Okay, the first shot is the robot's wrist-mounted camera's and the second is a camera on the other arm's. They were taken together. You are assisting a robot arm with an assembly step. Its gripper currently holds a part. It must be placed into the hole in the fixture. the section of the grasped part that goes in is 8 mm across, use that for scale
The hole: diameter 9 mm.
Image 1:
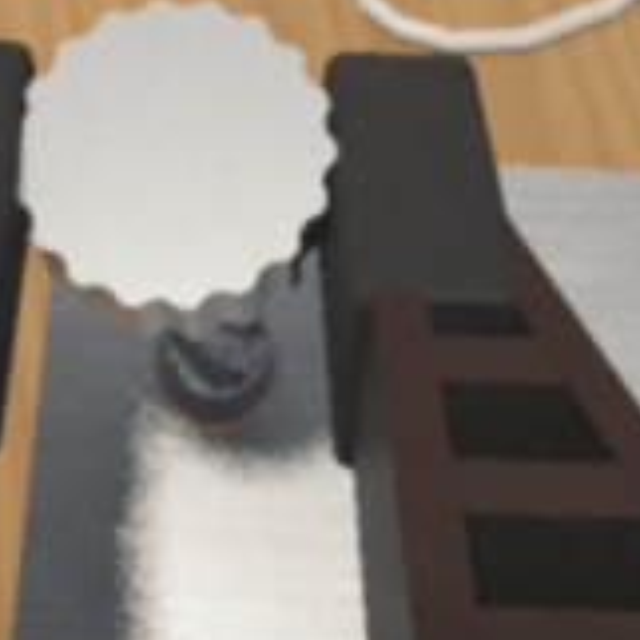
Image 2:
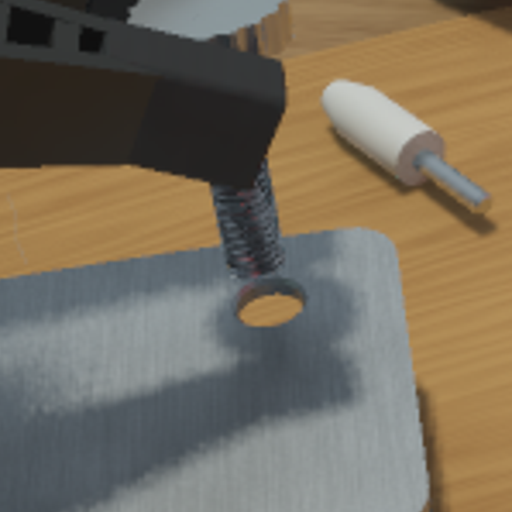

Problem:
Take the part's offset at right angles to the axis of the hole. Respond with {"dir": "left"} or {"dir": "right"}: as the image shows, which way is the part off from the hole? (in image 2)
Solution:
{"dir": "left"}
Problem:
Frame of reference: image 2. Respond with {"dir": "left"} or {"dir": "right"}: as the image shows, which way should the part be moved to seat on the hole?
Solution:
{"dir": "right"}
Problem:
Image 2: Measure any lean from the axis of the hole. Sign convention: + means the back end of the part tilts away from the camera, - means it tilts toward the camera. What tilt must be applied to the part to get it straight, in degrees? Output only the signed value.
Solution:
-4
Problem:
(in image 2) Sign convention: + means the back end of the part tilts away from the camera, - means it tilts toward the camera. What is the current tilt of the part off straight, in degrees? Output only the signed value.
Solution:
+4
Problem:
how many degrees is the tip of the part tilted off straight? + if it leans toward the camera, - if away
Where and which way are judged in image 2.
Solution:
+4°
